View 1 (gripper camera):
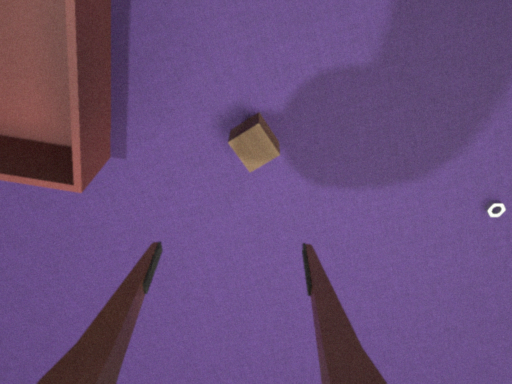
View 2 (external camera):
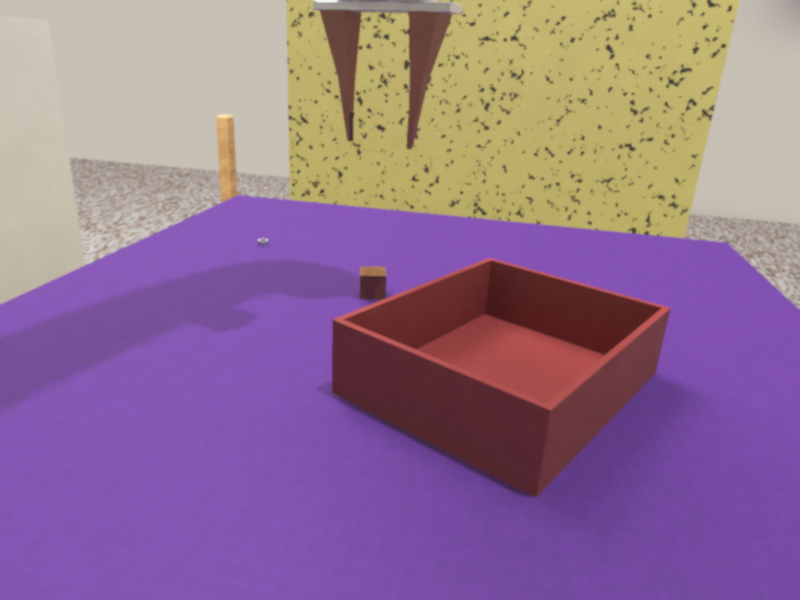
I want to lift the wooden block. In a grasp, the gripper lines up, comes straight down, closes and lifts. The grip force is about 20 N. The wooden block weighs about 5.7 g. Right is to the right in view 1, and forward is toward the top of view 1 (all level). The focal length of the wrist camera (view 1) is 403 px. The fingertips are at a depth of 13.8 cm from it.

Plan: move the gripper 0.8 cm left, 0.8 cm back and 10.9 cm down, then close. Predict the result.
A finger hits the wooden block on the way in.

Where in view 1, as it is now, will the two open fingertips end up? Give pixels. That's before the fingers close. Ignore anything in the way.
[191, 144] and [273, 145]

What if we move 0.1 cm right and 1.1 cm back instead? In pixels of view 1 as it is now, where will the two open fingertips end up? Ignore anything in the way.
[167, 271] and [302, 273]

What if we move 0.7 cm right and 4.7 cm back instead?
[192, 341] and [312, 343]

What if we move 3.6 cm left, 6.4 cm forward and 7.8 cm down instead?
[102, 17] and [212, 17]
